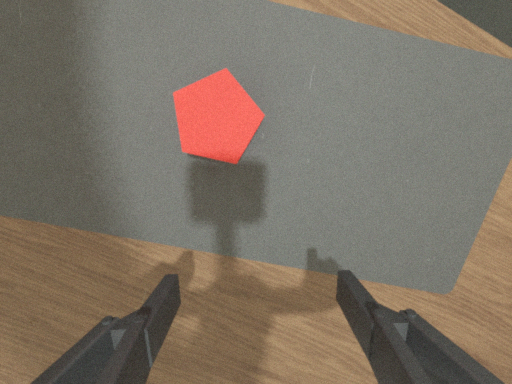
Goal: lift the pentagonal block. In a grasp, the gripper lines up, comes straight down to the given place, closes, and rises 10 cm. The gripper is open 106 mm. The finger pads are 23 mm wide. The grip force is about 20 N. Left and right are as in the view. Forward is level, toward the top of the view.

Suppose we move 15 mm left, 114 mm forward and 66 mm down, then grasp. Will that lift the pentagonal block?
Yes.
